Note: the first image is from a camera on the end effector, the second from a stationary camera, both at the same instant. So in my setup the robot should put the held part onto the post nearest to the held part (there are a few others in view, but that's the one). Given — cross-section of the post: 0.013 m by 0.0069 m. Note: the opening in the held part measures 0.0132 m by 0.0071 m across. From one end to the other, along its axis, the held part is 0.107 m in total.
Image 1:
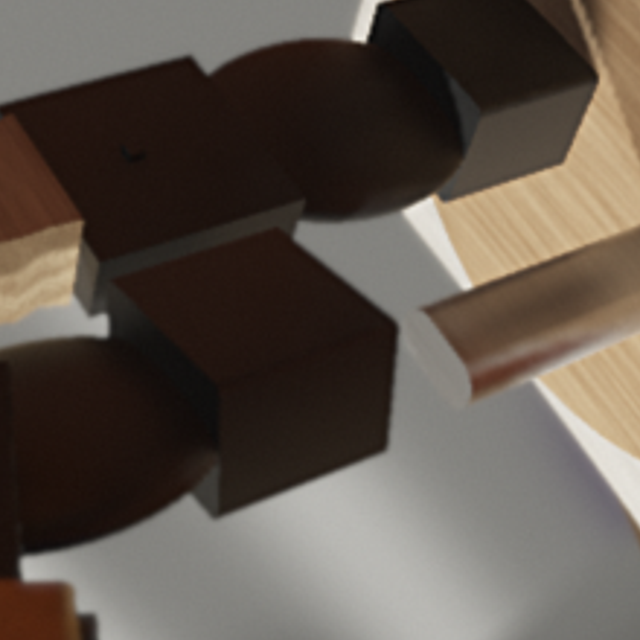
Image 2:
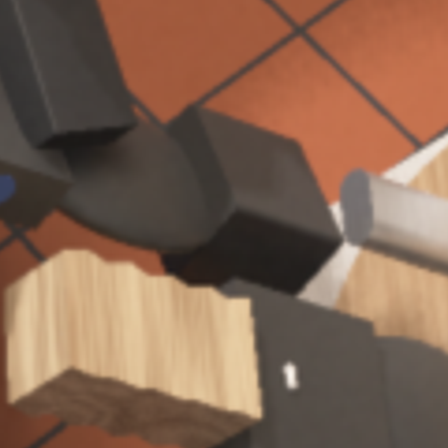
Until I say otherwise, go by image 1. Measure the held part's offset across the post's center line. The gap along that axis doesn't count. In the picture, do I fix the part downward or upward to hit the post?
Fix it downward in the picture.
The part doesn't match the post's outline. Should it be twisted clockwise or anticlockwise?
clockwise
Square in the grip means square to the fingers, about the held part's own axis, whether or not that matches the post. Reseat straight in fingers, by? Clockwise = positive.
+19°
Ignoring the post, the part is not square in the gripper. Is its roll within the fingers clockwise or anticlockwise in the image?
Anticlockwise
